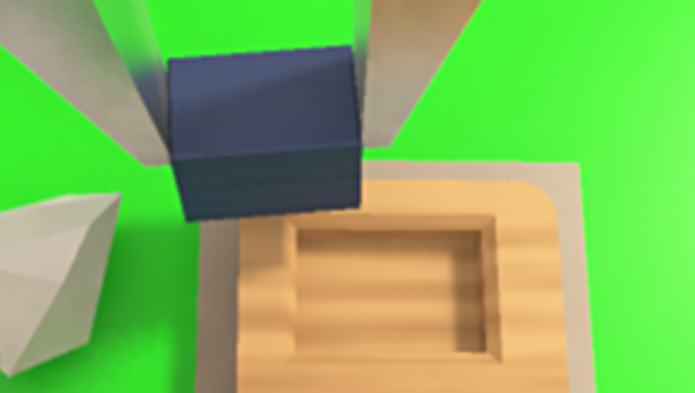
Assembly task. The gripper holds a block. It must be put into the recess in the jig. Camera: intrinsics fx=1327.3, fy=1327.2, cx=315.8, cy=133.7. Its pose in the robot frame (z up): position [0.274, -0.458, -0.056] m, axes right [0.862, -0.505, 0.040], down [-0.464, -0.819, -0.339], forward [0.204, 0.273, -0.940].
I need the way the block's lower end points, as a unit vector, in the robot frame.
[-0.02, -0.15, -0.99]

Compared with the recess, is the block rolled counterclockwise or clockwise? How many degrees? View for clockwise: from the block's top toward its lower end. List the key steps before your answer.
Across its lower end, its midline runs from (187, 175) to (352, 162)
Matched to the recess, that would run from (187, 170) to (353, 168)
So it's rolled about 4° counterclockwise
=> 4° counterclockwise

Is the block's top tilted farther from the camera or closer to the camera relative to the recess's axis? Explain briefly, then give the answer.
If it were straight, the block would be seen about 18° from end-on
It's seen about 26° from end-on
Its top leans 26 - 18 = 8° farther from the camera, so its lower end points closer to the camera
=> Farther

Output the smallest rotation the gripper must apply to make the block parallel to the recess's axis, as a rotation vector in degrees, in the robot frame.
[8, -1, 0]

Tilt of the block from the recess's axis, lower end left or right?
Right

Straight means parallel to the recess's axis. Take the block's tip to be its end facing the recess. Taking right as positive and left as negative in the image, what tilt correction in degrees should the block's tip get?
-5°

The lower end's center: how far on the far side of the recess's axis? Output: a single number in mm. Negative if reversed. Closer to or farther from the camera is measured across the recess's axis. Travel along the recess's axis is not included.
11.5

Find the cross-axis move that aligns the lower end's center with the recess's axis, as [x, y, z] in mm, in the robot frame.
[8.6, -22.7, 0.0]

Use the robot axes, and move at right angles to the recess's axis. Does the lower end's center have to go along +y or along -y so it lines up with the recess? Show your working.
Move right ≈ 21.3 mm, along [0.76, -0.65, 0.00]
Move farther from the camera ≈ -11.5 mm, along [0.65, 0.76, 0.00]
y: 21.3 × -0.65 + -11.5 × 0.76 = -22.6 mm
=> -y
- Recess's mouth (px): (391, 287)
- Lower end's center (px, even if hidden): (270, 169)
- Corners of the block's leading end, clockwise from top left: (186, 132), (348, 119), (357, 207), (189, 220)
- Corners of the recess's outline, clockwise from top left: (295, 225), (483, 227), (489, 350), (295, 349)
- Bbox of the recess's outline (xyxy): [295, 225, 489, 350]
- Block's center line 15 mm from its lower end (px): (265, 121)
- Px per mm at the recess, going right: 6.5
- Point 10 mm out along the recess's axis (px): (397, 271)
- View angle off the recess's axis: 14°
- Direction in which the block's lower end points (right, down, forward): [0.02, 0.46, 0.89]

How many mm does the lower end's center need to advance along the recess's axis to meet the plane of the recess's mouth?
Can't tell exactly when looking along the axis: probably 1 to 23 mm. A side view would settle it.
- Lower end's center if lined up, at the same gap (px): (398, 269)
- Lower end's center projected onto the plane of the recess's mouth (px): (269, 191)
